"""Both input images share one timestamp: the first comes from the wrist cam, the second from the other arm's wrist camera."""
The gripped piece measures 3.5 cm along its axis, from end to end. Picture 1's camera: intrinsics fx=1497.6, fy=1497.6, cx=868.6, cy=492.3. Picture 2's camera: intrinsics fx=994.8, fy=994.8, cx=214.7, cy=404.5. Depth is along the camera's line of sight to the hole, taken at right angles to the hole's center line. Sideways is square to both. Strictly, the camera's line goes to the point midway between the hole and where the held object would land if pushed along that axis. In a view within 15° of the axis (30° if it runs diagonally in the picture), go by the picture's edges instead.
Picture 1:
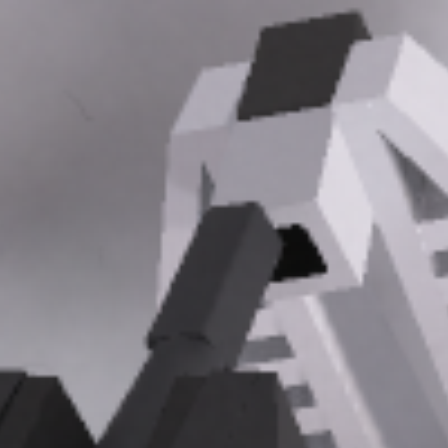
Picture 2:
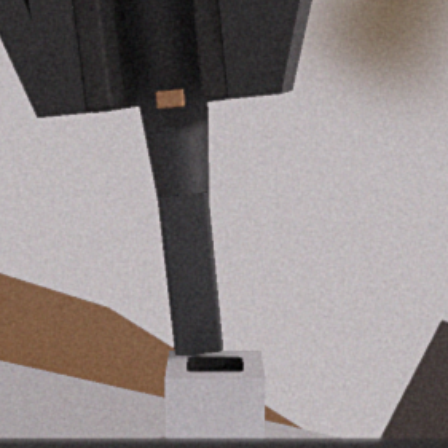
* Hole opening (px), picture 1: (285, 253)
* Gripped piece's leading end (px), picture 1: (245, 226)
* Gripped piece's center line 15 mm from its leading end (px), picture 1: (187, 361)
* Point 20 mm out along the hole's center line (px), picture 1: (242, 437)
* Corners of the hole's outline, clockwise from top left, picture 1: (238, 234), (303, 222), (331, 273), (268, 284)
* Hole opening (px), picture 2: (215, 364)
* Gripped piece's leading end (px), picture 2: (199, 348)
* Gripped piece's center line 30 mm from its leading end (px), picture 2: (164, 14)
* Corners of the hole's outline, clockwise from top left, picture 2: (187, 356), (242, 356), (244, 372), (185, 372)
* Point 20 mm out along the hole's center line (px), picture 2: (215, 141)
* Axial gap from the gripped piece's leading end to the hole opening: 0.5 mm
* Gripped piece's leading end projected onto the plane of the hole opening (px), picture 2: (199, 353)
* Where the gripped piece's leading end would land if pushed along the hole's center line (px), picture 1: (246, 222)
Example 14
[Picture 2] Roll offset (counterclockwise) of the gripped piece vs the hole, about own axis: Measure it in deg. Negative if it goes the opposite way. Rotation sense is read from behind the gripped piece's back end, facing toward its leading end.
1
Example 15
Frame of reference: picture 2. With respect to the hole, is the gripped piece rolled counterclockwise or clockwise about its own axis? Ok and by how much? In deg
Counterclockwise, 1 degree
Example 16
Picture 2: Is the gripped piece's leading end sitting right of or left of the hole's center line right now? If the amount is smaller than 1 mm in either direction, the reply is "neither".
Left
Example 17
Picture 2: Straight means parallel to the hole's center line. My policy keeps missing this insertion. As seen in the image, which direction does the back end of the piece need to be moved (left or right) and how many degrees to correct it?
Right, 5 degrees
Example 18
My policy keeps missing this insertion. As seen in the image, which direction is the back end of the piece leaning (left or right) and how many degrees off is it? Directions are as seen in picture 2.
Left, 5 degrees
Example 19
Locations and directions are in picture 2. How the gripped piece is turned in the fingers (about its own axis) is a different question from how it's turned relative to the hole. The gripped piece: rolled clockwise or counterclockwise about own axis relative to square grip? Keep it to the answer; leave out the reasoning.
Counterclockwise
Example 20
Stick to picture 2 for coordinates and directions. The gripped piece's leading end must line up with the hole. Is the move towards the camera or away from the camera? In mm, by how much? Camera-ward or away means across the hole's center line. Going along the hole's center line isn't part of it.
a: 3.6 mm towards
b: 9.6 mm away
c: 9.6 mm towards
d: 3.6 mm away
a
